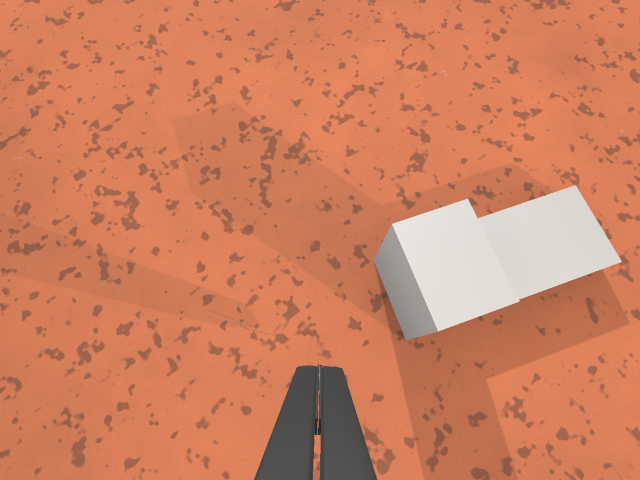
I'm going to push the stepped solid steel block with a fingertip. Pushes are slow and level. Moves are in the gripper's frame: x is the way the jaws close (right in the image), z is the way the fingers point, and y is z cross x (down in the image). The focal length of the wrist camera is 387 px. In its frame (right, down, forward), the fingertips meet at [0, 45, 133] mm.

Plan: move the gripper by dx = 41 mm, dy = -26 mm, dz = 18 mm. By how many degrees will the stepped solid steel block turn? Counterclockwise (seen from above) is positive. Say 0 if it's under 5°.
0
